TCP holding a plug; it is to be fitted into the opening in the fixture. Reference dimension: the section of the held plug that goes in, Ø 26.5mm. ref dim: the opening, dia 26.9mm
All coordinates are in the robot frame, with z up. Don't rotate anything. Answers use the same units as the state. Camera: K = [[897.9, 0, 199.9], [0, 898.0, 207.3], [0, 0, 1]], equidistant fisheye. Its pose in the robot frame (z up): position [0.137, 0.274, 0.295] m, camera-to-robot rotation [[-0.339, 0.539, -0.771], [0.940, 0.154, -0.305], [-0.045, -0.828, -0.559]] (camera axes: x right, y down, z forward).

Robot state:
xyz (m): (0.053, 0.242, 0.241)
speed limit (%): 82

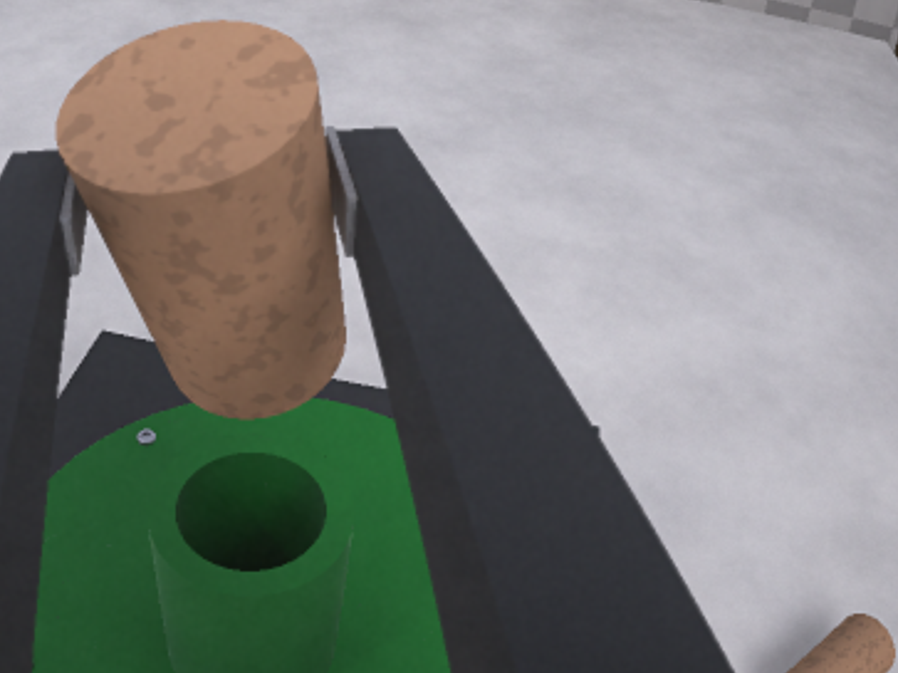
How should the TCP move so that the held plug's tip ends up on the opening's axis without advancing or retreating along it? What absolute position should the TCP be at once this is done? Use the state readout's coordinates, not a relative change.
(0.048, 0.239, 0.241)
